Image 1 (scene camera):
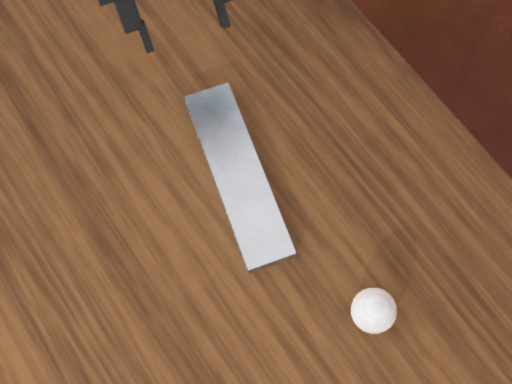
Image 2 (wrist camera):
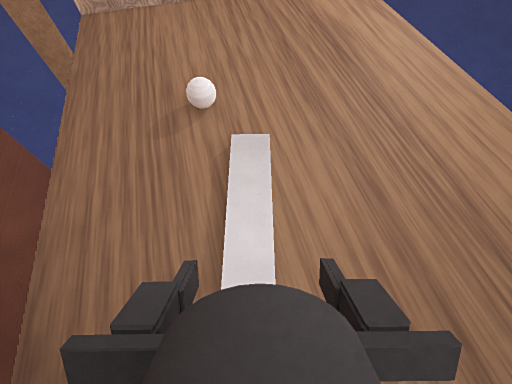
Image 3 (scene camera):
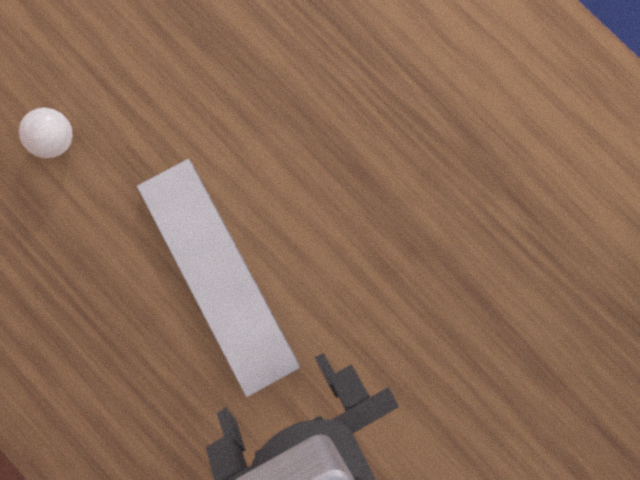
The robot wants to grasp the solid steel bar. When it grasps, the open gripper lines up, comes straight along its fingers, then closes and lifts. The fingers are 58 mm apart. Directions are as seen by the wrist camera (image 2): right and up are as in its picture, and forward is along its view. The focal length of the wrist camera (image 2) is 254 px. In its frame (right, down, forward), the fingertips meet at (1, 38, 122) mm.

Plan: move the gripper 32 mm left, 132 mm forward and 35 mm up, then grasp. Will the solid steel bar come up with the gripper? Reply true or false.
false
